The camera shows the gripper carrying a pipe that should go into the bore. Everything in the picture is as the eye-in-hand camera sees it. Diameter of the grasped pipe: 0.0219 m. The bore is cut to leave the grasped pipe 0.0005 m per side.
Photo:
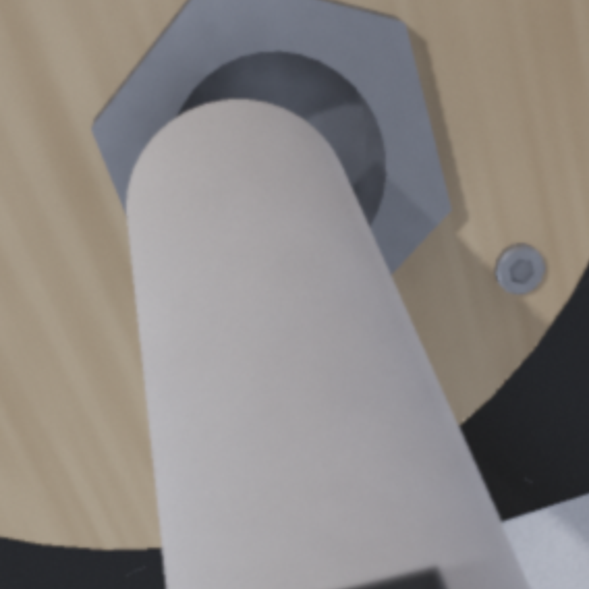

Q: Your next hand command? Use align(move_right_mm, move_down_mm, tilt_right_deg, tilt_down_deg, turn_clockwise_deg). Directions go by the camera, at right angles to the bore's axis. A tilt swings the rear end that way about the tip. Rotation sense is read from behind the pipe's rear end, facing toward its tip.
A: align(4.5, -1.9, -3, -10, 0)
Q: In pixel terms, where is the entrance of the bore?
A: (278, 170)
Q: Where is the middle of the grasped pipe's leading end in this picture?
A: (240, 214)
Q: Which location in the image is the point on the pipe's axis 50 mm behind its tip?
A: (324, 524)
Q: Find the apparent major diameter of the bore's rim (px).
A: 229 px
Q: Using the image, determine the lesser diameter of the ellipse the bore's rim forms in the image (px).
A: 218 px
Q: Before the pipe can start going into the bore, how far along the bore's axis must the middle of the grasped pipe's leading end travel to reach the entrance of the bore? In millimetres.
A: Hard to tell when looking along the axis: roughly 0 to 14 mm. A side view would settle it.
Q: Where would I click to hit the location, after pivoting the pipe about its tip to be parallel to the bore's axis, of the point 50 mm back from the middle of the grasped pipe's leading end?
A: (274, 418)
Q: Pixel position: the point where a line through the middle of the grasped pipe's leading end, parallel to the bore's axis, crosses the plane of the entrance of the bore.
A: (236, 191)
